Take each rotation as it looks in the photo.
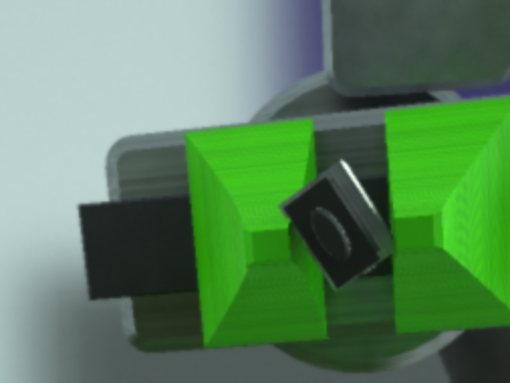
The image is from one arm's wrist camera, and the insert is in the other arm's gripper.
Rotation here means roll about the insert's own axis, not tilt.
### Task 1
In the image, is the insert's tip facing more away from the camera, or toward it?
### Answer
Toward

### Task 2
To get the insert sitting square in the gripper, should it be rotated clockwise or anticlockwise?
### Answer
Clockwise

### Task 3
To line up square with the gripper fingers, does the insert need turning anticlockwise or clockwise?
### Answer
Clockwise
